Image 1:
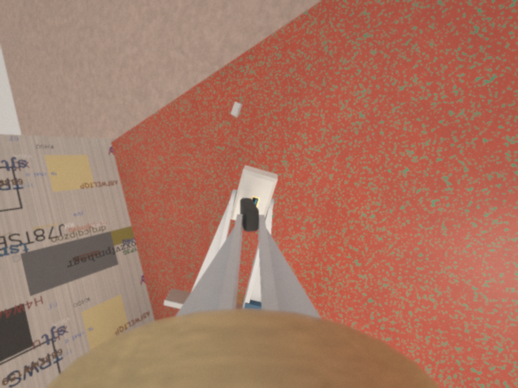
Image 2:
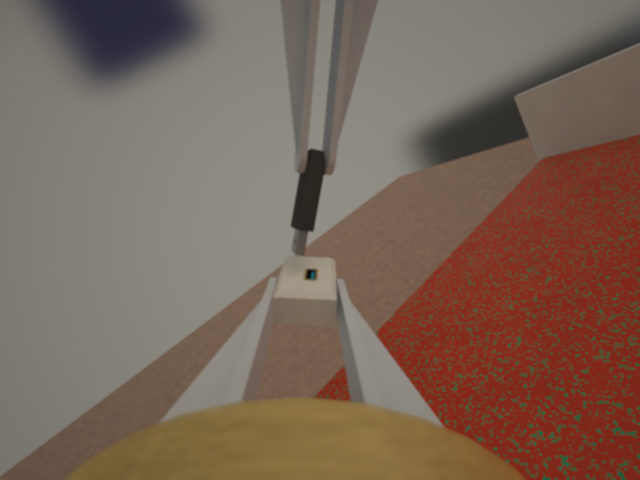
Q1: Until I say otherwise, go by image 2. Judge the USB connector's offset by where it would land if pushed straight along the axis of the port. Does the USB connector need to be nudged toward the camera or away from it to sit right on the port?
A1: Toward it
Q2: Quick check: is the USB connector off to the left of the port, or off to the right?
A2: It's off to the left.
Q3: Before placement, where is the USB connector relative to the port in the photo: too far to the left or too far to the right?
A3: It's too far to the left.
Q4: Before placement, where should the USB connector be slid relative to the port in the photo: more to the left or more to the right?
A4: It should be slid more to the right.
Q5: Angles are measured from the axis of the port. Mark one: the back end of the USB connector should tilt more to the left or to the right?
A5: left
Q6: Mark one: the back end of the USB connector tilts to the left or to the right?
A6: right
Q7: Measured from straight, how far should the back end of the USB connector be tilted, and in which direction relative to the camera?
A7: 14°, toward the camera
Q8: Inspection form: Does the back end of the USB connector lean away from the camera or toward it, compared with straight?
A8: The back end leans 14° away from the camera.
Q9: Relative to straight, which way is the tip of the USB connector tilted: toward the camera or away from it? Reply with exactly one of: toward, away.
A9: toward
